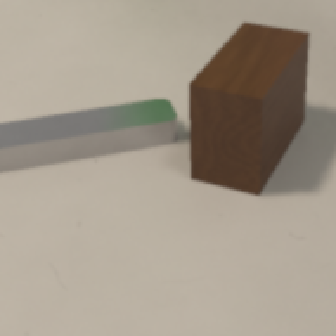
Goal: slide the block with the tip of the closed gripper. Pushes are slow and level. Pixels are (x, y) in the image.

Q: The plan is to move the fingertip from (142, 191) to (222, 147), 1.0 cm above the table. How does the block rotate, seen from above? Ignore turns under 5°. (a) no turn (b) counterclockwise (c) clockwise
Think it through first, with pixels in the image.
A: In the image, it goes mostly right.
The center of mass is at (251, 104). Projected to the push's height, it's at (250, 132).
The push's line passes through the center of mass.
Pushing right, through the center of mass, slides it with almost no turn.
Answer: a
